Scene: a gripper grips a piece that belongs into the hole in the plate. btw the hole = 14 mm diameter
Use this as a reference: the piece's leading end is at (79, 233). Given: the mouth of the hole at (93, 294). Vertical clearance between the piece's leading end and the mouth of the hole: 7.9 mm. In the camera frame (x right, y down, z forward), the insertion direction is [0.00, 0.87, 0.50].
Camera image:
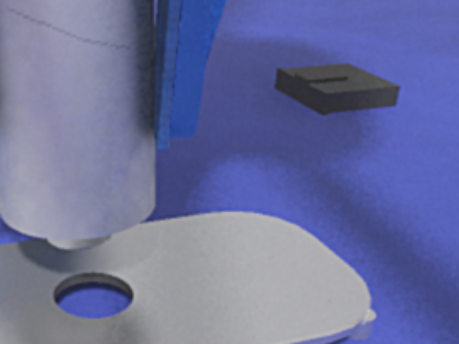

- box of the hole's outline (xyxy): [53, 272, 133, 318]
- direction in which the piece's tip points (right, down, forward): [0.05, 0.88, 0.47]

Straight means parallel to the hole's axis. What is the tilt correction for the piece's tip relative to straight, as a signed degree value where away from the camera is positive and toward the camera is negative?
+2°

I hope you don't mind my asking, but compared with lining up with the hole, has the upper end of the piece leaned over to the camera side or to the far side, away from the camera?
Far side

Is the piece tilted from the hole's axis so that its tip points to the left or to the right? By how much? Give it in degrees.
3 degrees right
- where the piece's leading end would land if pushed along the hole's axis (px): (79, 271)
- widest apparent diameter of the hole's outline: 80 px
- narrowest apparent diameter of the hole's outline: 46 px
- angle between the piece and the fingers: 5 degrees

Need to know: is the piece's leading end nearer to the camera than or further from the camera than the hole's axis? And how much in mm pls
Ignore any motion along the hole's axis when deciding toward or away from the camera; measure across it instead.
7.2 mm further

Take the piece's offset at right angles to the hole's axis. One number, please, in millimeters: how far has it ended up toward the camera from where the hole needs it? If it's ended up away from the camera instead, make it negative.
-7.2 mm
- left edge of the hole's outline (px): (53, 294)
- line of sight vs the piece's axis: 62 degrees
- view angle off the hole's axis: 55 degrees

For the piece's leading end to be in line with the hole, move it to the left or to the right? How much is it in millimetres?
2.4 mm right

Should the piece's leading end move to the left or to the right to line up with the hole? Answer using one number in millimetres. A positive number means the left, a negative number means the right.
-2.4
